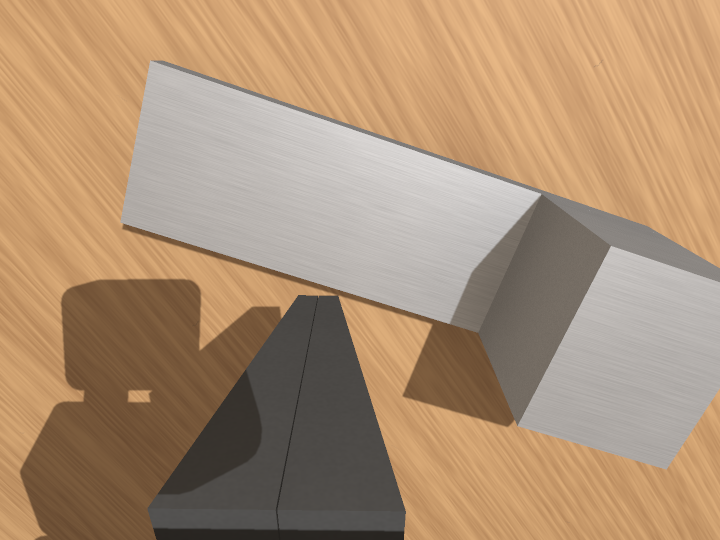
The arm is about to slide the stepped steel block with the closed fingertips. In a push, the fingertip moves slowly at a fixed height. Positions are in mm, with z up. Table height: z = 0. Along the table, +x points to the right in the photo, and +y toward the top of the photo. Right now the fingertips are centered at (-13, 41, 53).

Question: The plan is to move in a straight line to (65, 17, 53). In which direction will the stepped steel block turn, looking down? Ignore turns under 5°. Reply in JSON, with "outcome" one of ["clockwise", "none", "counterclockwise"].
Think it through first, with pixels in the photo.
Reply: The push goes from (319, 317) to (632, 402).
In the photo, it goes mostly right.
The center of mass is at (498, 273). Projected to the push's height, it's at (528, 321).
The push's line passes below the center of mass.
Pushing right, below the center of mass, turns it counterclockwise.
Answer: {"outcome": "counterclockwise"}

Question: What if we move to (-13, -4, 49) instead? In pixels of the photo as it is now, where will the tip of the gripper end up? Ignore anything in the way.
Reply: (324, 459)

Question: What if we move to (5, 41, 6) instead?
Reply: (387, 252)

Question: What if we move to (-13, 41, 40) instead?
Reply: (323, 295)

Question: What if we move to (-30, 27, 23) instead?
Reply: (272, 313)
